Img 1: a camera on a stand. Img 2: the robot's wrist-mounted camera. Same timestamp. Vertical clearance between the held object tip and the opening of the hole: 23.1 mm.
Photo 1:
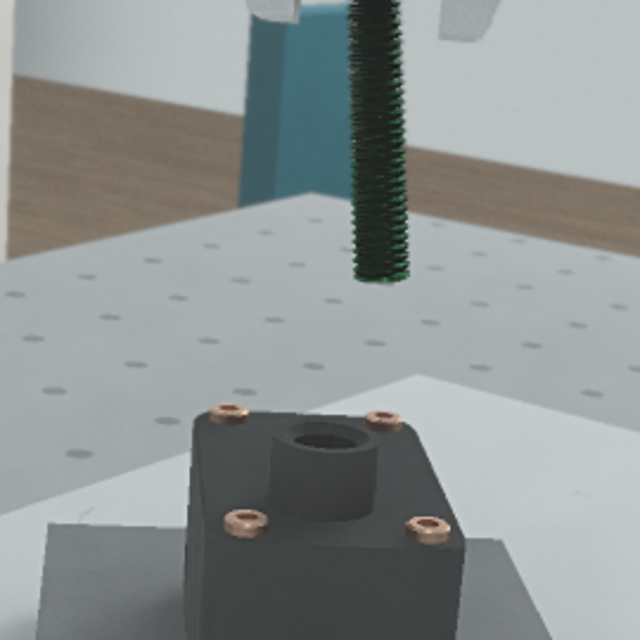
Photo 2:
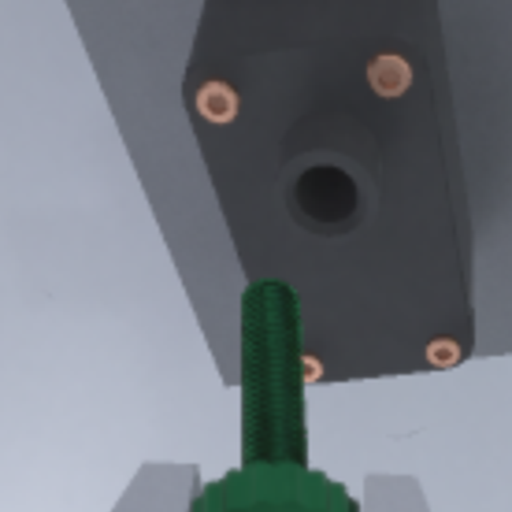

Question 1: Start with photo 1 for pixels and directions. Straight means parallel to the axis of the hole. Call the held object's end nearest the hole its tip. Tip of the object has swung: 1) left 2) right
2

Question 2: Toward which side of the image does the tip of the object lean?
Right
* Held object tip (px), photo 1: (381, 277)
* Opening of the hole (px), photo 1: (326, 435)
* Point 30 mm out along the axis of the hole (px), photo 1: (344, 223)
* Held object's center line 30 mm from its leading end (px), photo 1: (375, 53)
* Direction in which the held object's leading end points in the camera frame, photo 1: [0.02, 0.96, 0.29]
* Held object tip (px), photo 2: (270, 301)
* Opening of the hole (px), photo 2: (326, 199)
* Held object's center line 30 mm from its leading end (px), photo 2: (275, 468)
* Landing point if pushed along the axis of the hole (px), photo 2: (286, 198)
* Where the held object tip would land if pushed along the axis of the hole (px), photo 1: (367, 439)

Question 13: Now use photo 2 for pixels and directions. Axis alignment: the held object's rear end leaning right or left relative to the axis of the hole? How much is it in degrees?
Right, 7°

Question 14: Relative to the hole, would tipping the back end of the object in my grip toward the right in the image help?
No
